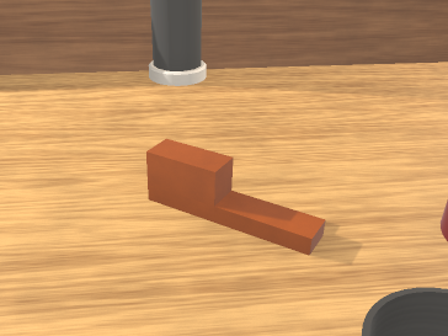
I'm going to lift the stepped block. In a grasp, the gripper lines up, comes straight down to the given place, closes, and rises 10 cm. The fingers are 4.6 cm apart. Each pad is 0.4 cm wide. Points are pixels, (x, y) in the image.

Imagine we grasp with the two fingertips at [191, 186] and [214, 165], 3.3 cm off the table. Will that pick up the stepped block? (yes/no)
yes
